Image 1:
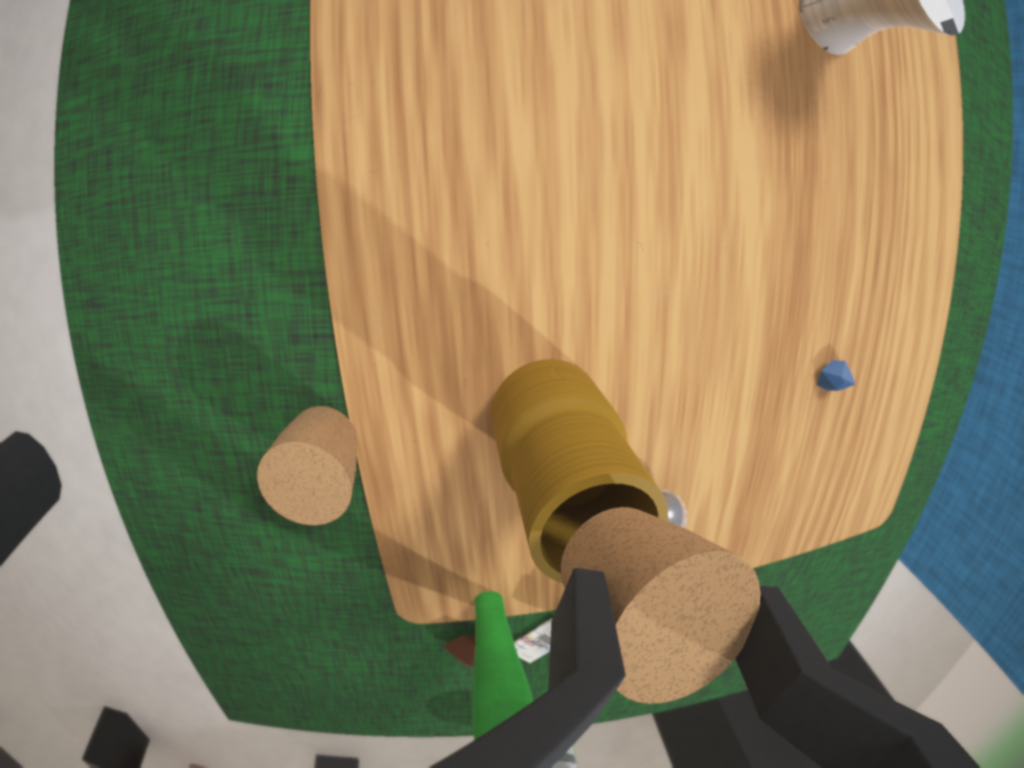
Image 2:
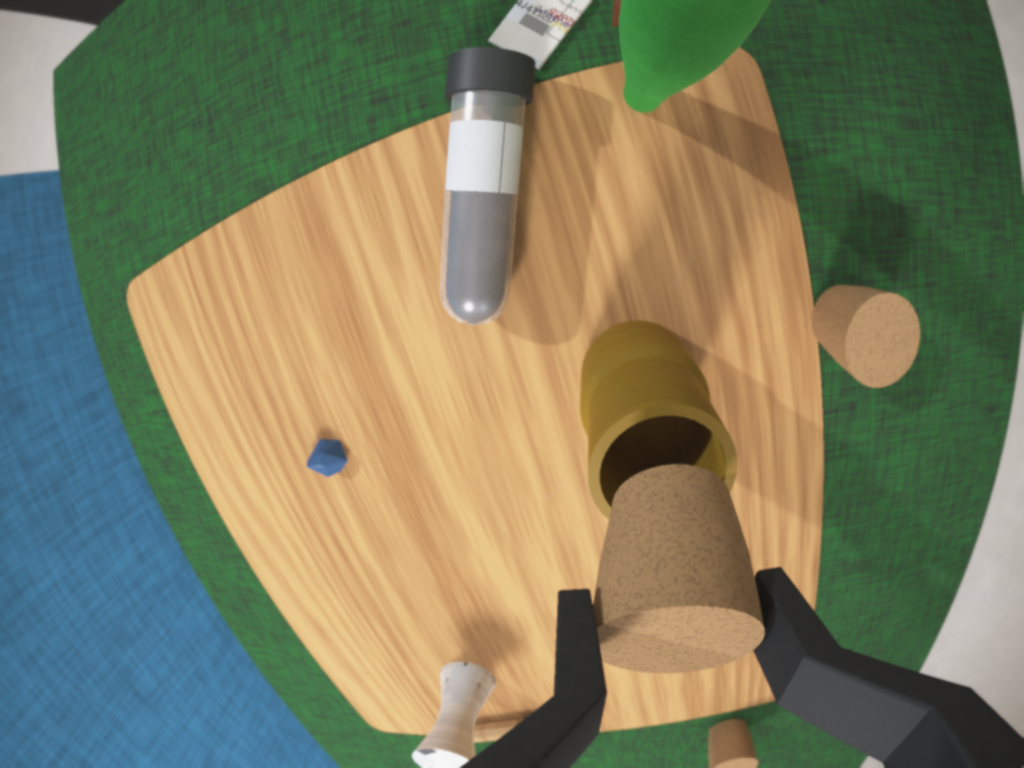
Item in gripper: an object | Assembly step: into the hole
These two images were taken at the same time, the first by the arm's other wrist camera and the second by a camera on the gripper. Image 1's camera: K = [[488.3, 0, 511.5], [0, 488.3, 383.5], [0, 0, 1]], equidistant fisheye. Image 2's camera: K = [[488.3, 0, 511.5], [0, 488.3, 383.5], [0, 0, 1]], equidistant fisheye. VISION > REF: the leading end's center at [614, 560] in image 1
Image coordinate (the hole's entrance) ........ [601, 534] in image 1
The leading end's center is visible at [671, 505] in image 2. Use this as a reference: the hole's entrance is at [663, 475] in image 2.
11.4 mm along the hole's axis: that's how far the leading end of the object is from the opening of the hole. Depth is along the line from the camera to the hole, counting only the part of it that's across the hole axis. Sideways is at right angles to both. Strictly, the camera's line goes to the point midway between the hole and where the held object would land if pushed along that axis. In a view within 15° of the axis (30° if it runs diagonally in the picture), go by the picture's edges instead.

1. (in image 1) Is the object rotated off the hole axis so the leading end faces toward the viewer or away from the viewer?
Away

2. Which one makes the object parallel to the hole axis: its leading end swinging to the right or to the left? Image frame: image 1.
Right

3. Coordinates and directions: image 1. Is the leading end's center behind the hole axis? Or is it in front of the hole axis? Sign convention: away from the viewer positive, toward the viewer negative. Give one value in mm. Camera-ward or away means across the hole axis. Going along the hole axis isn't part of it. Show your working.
Image 1: leading end at [614, 560], hole at [601, 534]
Image 2: leading end at [671, 505], hole at [663, 475]
Let g be the gap along the axis, d the offset away from image 1's camera, and s the offset to the right in image 1
s ≈ 0.4 mm
In image 1 it looks 7.0 mm out along the axis: 0.69 g + 0.72 d = 7.0
In image 2 it looks 7.1 mm out along the axis: 0.53 g - 0.81 d + 0.26 s = 7.1
Solving: g = 11.4 mm, d = -1.2 mm
So: -1.2

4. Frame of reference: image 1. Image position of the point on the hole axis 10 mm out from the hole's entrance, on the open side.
[612, 560]

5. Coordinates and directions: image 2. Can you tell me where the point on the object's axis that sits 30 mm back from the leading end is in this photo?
[675, 626]

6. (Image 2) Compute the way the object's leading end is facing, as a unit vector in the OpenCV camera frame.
[0.17, -0.61, 0.78]

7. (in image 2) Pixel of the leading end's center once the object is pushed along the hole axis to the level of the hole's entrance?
[665, 479]

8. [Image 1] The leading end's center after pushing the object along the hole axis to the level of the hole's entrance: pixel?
[601, 530]

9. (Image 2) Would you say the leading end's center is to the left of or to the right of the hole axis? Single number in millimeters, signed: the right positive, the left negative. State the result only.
0.0
